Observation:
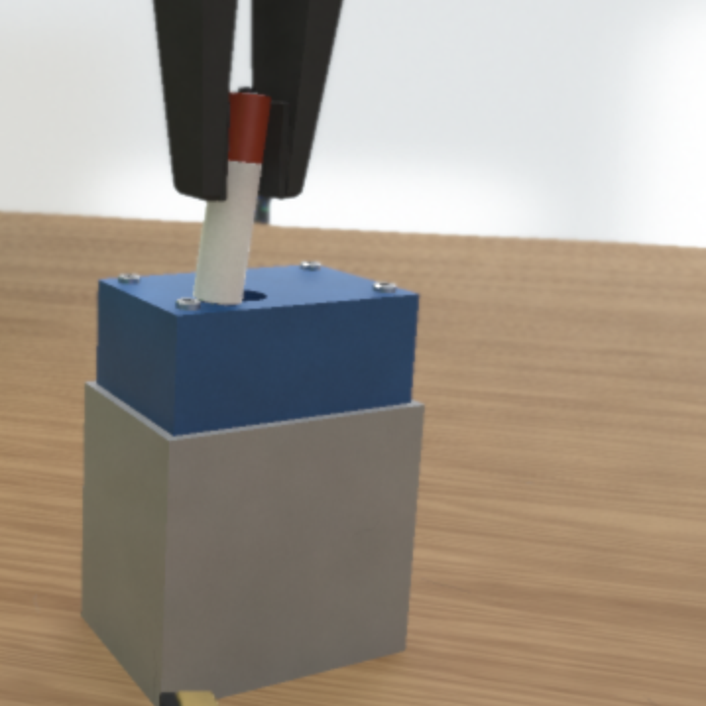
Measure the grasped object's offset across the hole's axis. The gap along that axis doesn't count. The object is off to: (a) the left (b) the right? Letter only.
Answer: a

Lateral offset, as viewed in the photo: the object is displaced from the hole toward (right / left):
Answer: Left

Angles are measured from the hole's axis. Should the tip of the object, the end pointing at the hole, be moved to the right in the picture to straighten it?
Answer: Yes

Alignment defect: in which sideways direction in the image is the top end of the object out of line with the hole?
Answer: Right

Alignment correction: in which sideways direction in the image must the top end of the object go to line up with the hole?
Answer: Left

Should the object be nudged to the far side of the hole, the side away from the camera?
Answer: Yes

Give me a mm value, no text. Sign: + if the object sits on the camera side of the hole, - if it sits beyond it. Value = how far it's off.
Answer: 9.7
